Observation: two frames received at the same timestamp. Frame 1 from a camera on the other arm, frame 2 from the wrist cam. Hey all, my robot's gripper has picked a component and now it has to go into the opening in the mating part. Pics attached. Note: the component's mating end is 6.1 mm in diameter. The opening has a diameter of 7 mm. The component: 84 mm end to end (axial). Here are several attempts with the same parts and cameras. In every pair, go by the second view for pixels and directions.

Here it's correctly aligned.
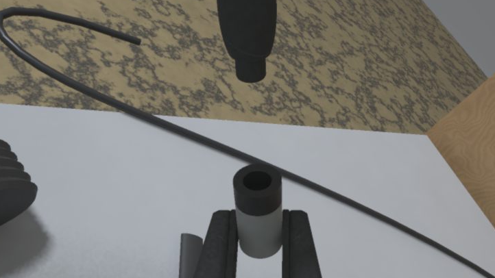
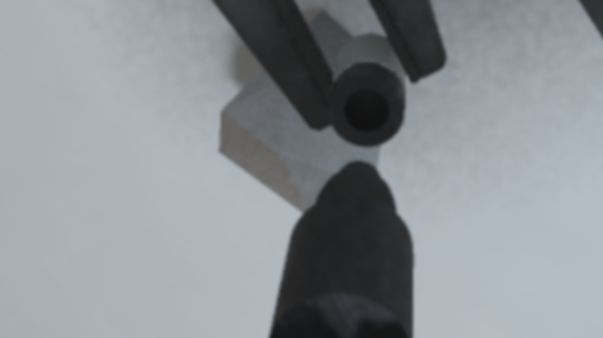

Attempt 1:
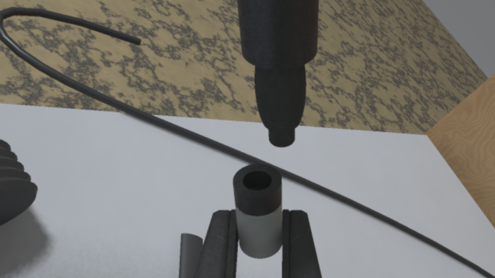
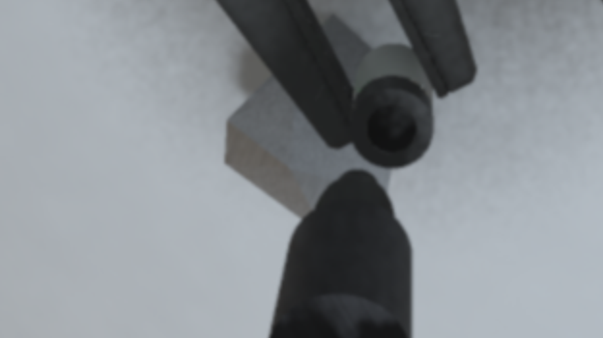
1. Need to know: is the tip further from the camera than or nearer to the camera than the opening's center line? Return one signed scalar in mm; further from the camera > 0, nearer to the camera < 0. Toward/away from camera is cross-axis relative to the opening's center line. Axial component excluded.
5
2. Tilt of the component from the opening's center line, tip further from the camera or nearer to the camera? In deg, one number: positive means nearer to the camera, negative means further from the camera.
-1.2
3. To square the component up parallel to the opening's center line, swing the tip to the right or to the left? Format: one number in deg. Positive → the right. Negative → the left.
0.1
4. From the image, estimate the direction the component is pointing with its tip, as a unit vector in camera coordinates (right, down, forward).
[0.02, -0.39, 0.92]

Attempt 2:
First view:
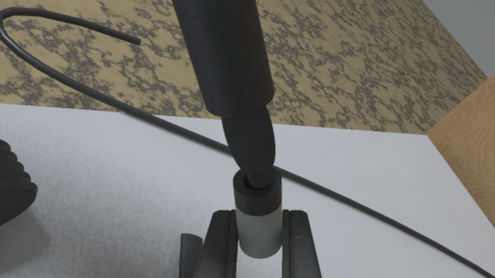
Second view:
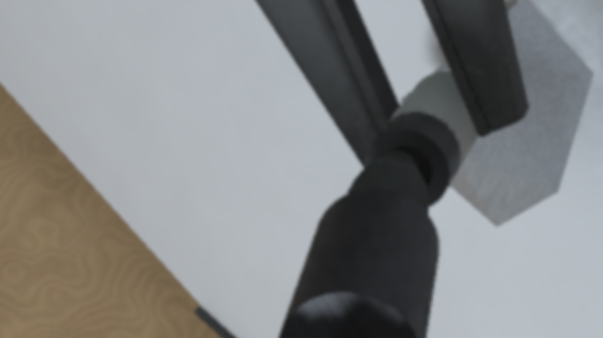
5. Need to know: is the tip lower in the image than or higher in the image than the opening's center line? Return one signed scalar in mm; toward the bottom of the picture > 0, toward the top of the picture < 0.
0
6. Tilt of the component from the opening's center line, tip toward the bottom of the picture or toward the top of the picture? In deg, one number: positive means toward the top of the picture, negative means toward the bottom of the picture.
-1.4
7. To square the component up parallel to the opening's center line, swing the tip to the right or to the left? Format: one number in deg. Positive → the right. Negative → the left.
10.1
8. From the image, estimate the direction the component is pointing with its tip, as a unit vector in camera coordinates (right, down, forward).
[0.10, -0.43, 0.90]

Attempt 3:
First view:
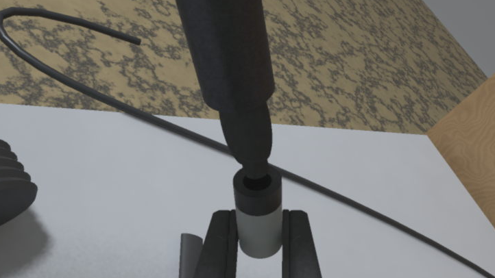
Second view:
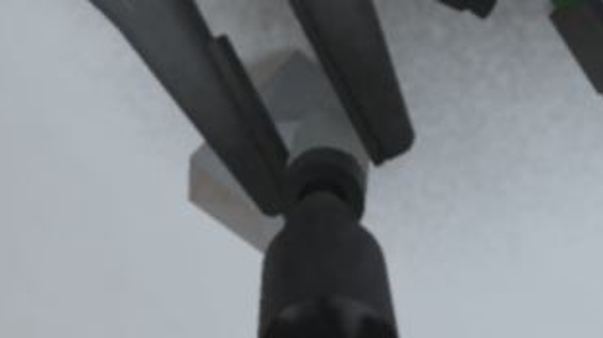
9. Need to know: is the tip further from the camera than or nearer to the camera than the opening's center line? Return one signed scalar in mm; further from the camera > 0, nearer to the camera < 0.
0
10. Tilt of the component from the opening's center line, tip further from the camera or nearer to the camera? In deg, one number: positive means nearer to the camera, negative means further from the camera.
-5.3
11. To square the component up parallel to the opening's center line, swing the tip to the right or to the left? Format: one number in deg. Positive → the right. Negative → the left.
3.9
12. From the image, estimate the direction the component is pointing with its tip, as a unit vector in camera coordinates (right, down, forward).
[-0.06, -0.33, 0.94]

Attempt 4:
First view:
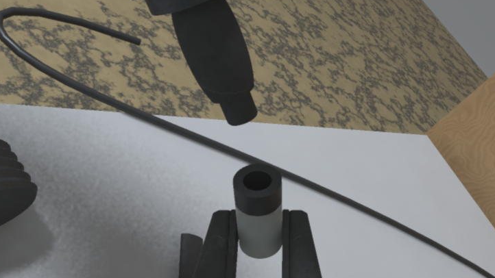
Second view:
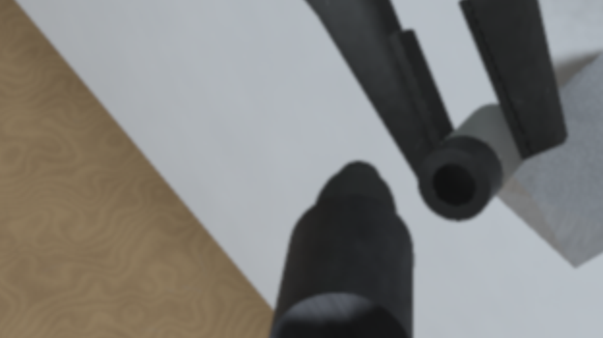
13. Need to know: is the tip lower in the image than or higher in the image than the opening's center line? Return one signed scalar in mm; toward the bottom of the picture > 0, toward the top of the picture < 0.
-10
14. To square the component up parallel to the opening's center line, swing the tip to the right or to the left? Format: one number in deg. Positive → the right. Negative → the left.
20.1
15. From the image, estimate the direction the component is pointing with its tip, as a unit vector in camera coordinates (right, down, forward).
[0.02, -0.40, 0.91]
